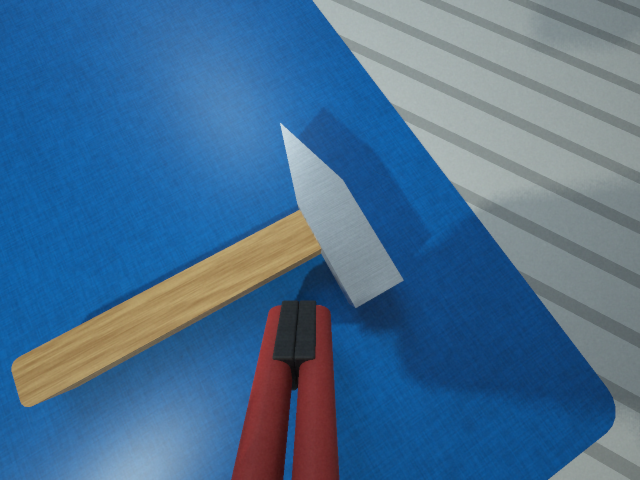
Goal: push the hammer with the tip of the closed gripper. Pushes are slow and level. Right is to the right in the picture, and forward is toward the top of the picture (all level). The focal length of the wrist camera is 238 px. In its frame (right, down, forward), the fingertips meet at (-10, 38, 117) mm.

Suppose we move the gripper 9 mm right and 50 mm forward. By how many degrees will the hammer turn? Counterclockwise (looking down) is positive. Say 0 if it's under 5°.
-16
